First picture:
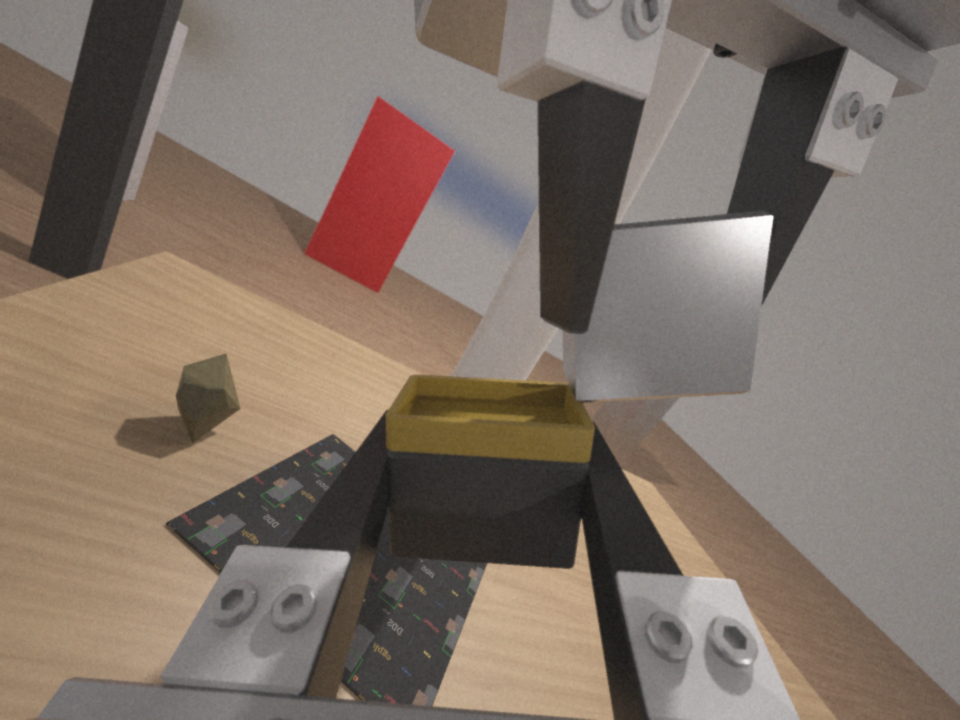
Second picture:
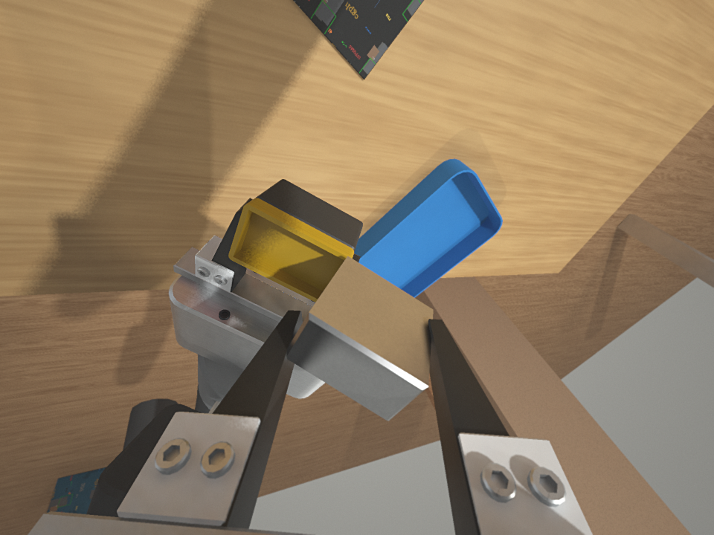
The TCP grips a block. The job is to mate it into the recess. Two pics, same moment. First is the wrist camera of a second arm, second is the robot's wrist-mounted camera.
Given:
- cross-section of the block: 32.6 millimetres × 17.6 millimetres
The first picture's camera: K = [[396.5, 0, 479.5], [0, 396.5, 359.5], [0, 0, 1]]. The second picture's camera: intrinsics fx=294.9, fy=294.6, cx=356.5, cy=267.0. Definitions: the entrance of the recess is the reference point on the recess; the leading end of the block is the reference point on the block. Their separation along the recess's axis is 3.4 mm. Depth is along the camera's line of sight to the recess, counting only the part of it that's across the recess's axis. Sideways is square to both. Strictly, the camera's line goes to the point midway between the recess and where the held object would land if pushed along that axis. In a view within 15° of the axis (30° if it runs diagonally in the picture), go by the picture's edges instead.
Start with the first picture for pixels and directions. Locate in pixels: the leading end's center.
[646, 383]
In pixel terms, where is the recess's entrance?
[490, 398]
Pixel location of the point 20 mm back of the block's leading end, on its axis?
[649, 290]
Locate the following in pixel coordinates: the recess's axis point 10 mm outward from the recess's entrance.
[492, 352]
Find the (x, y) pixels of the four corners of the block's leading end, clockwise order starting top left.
[568, 375], [702, 367], [741, 393], [580, 402]
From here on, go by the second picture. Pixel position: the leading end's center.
[377, 299]
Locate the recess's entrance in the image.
[287, 258]
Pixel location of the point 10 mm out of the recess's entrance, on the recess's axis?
[276, 274]
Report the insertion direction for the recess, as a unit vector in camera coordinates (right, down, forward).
[0.15, -0.51, 0.85]
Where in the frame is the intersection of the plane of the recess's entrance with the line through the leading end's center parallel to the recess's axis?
[378, 293]
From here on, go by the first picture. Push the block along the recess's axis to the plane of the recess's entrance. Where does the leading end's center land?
[643, 398]
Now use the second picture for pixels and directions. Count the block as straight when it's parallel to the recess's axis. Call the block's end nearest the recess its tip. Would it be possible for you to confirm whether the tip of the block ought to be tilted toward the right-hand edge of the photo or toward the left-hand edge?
It ought to be tilted toward the left-hand edge.
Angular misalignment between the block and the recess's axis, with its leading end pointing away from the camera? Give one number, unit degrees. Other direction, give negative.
1
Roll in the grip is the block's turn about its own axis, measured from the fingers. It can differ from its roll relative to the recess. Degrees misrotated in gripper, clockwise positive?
+27°
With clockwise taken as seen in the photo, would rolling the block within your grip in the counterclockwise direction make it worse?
No
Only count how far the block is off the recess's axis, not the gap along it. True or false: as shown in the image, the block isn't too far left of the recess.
True
